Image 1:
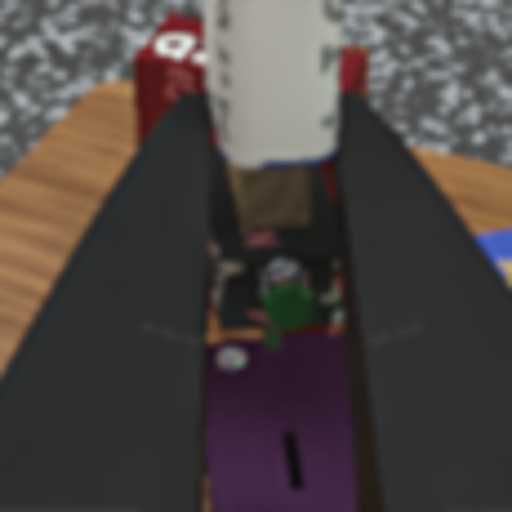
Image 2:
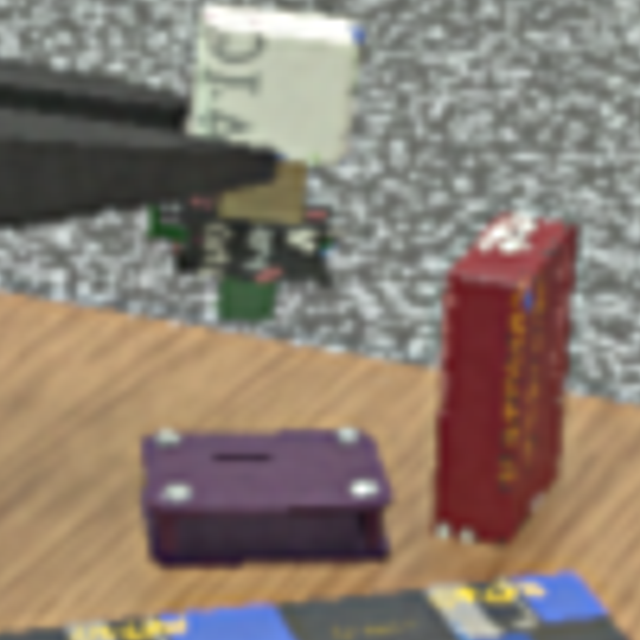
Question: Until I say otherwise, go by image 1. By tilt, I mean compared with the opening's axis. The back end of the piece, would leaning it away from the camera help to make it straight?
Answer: No

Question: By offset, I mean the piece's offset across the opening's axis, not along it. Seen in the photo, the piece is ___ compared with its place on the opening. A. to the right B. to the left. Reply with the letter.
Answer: B

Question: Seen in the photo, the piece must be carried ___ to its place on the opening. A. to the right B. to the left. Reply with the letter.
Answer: A
